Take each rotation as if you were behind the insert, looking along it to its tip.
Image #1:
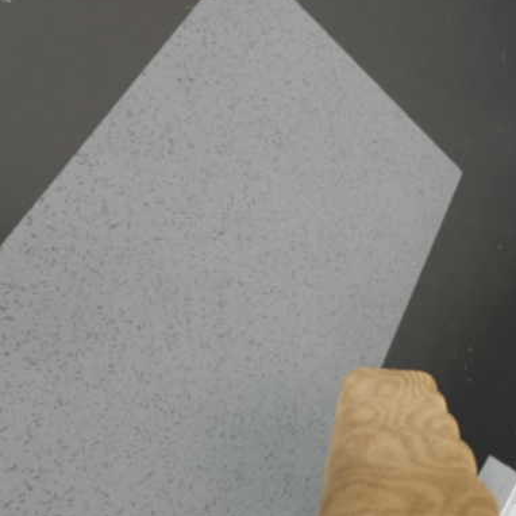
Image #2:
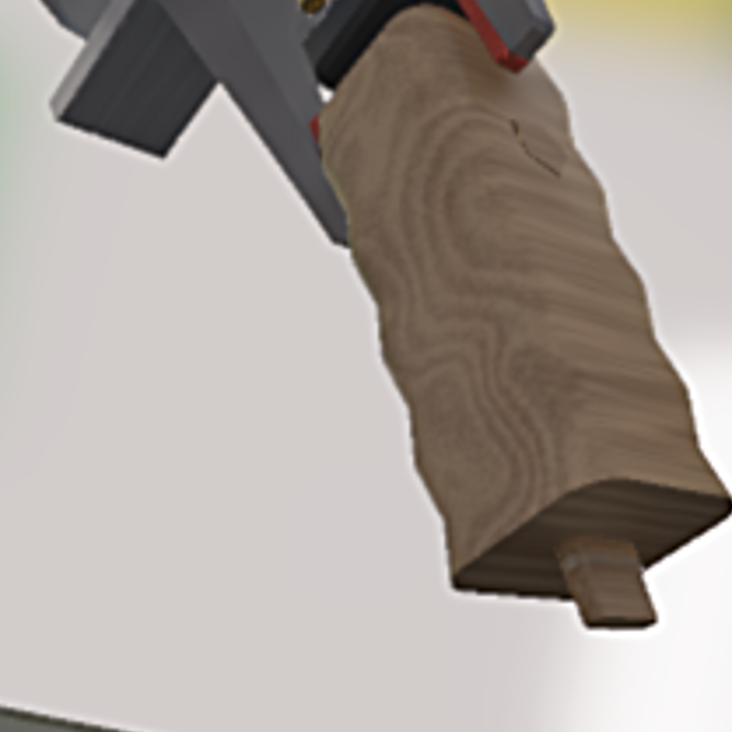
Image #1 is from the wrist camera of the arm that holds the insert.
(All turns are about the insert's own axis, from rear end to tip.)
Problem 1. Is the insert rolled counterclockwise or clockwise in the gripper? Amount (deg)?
Clockwise, 4°
